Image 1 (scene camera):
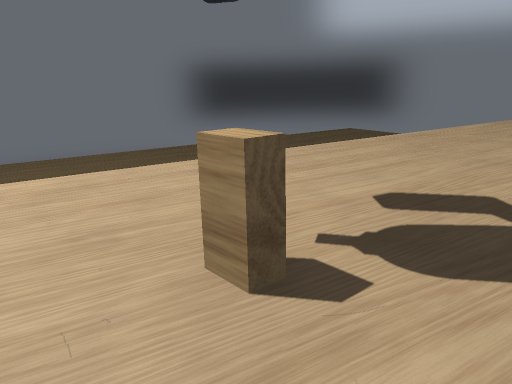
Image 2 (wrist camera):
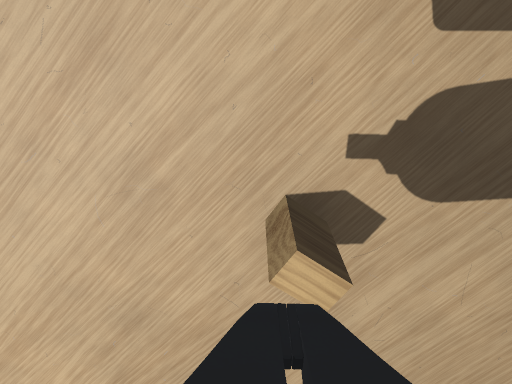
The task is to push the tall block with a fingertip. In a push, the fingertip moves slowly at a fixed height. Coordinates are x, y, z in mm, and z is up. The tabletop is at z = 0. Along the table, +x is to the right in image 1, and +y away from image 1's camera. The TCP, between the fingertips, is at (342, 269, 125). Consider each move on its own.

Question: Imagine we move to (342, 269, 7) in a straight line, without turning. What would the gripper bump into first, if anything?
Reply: The tall block

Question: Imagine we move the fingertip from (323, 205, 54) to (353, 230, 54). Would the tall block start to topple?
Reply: Yes.
